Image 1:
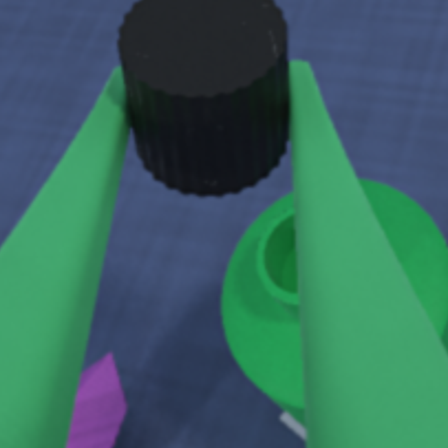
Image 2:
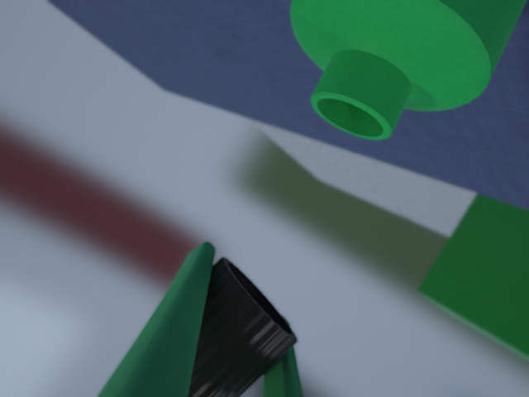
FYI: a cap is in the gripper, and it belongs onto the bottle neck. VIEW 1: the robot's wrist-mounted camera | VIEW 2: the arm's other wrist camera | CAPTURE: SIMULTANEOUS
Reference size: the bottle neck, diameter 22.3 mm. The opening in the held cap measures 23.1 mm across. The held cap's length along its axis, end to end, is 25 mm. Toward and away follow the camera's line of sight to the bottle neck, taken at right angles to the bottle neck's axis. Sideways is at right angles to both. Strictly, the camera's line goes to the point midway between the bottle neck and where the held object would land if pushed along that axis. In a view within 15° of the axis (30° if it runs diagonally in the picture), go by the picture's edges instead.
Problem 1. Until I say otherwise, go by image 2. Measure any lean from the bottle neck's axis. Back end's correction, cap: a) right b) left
a
